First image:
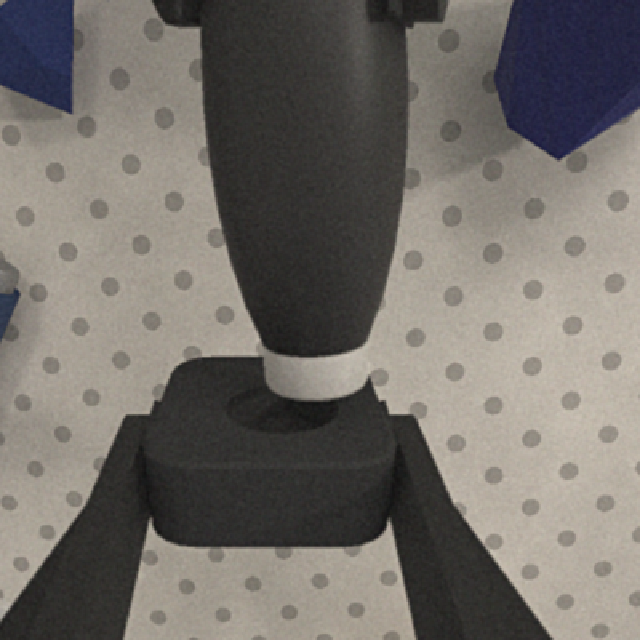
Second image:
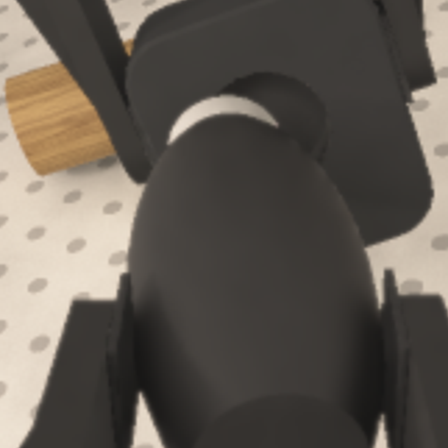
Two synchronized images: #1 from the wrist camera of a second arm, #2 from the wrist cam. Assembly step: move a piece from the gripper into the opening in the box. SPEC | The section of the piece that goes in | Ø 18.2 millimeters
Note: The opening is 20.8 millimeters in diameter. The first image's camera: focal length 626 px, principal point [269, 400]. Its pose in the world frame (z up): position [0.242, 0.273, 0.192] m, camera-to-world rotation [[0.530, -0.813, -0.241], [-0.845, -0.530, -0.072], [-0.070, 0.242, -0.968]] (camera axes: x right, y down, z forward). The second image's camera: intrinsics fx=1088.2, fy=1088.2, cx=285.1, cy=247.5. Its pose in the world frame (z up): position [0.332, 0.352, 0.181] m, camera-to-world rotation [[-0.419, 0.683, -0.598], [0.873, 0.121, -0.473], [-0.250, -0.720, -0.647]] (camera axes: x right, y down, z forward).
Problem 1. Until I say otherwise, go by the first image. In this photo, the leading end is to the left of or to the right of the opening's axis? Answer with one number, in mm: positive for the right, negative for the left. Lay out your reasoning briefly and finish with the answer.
Leading end at [316, 379], opening at [281, 406]
Gap along the axis ≈ 6.5 mm
Pushed straight in, it lands at [315, 412]
Its miss has a component of 34.3 px to the right
Scale that way ≈ 5.42 px/mm
Offset = 34.3 / 5.42 = 6.3 mm
Answer: +6.3

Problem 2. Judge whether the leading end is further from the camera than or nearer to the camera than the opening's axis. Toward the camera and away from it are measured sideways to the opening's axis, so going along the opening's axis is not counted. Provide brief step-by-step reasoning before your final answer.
The first image: leading end at [316, 379], opening at [281, 406]
The second image: leading end at [225, 148], opening at [266, 133]
Let g be the gap along the axis, d the offset away from the first image's camera, and s the offset to the right in the first image
s ≈ 6.3 mm
In the first image it looks 4.8 mm out along the axis: 0.9 g + 0.43 d - 0.01 s = 4.8
In the second image it looks 1.8 mm out along the axis: 0.41 g + 0.89 d + 0.2 s = 1.8
Solving: g = 6.6 mm, d = -2.4 mm
Answer: Nearer

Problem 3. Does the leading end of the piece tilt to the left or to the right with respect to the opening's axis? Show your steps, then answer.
Leading end at [316, 379]
50 mm back along its center line: [303, 62]
If it were straight, that would be at [327, 61]
The difference has a component of 24.6 px to the left
At about 6.91 px/mm, that's 24.6 / 6.91 = 3.6 mm
Its tail end leans asin(3.6 / 50) = 4° that way, so its leading end points to the right
Answer: Right
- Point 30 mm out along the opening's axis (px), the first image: [282, 243]
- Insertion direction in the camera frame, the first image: [0.00, 0.91, 0.42]
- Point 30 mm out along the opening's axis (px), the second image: [273, 221]
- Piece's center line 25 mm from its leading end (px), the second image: [237, 221]
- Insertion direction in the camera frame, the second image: [-0.05, -0.50, 0.86]
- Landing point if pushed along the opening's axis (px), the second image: [225, 131]
